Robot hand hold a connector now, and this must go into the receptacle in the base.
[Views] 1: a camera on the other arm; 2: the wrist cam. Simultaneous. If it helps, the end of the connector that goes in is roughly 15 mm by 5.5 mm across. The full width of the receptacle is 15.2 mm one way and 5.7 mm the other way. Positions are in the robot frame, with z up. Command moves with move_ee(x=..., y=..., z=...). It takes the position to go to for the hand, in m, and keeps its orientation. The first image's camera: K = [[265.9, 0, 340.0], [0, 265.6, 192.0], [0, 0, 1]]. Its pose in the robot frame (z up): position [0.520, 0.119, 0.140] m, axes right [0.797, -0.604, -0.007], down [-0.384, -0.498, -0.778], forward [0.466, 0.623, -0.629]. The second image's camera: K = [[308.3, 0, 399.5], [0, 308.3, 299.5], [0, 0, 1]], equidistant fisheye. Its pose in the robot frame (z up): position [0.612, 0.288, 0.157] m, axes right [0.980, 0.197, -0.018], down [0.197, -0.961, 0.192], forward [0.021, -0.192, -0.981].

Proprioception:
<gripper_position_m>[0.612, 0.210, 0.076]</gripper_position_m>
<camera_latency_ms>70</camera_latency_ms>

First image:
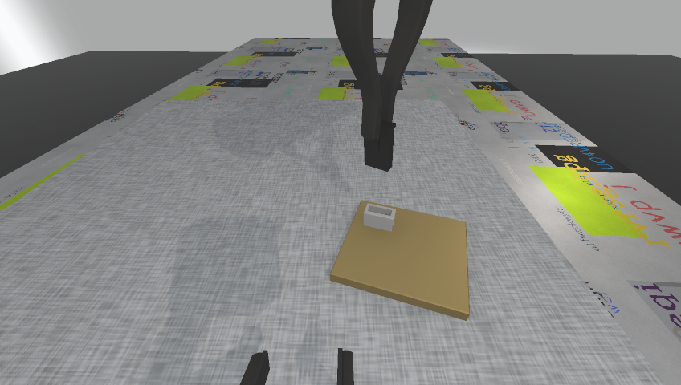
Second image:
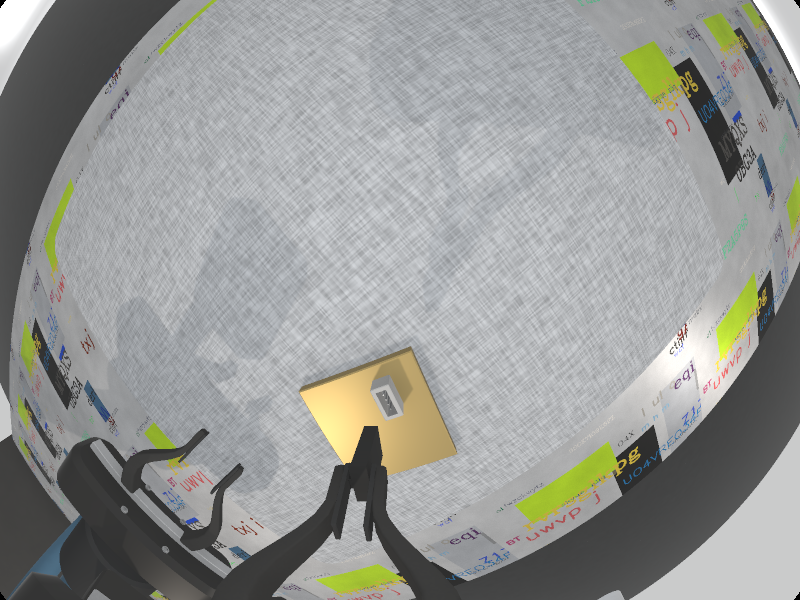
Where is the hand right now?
[0.612, 0.210, 0.076]
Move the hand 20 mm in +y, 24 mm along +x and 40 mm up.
move_ee(x=0.636, y=0.230, z=0.116)
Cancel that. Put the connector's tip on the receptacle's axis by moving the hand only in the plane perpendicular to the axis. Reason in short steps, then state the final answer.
Now at [0.612, 0.210, 0.076]
Move by [0.004, -0.002, 0.000]
x: 0.612 + 0.004 = 0.616
y: 0.210 - 0.002 = 0.208
z: 0.076 + 0.000 = 0.076
Final answer: move_ee(x=0.616, y=0.208, z=0.076)
